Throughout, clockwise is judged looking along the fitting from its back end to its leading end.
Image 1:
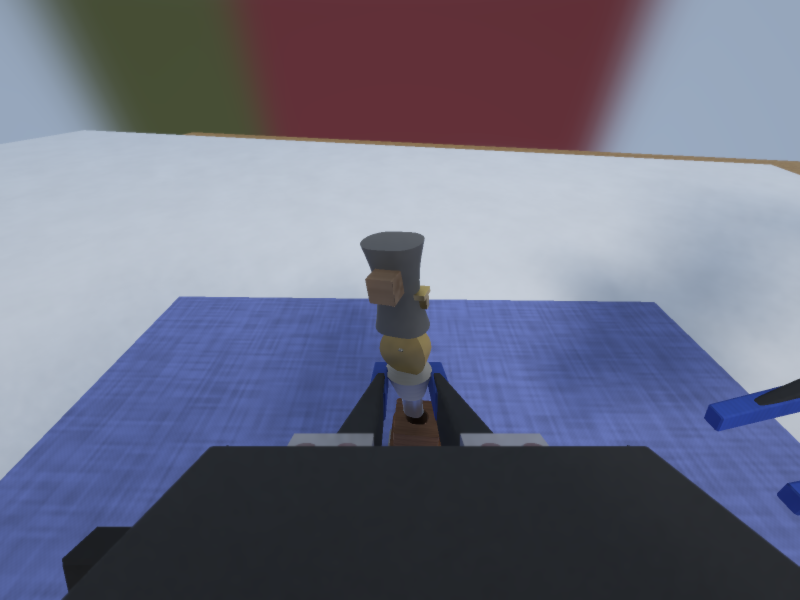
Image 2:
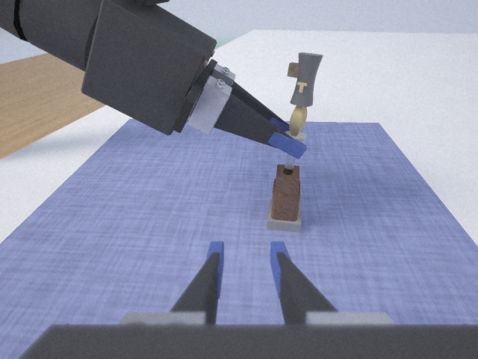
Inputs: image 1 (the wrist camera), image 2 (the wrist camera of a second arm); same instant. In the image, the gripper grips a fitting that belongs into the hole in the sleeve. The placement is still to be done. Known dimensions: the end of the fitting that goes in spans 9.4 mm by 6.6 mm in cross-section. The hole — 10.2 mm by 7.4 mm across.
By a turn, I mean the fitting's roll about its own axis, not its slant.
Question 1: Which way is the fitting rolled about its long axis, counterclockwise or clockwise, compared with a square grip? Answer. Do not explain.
Clockwise
